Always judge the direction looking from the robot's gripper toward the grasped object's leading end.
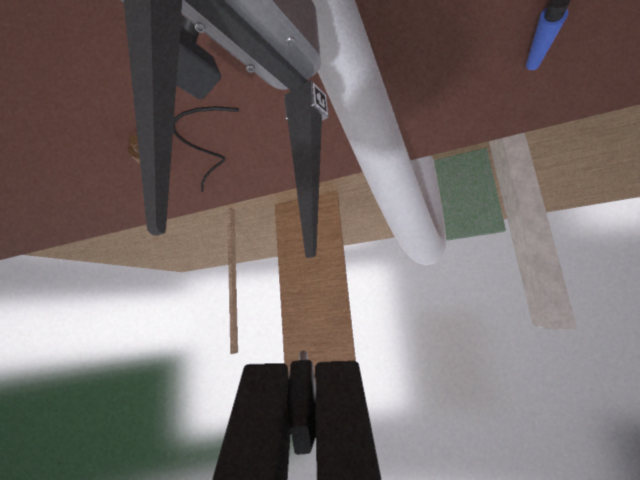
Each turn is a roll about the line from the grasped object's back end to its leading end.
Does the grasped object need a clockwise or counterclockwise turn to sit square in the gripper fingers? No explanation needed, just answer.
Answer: Clockwise
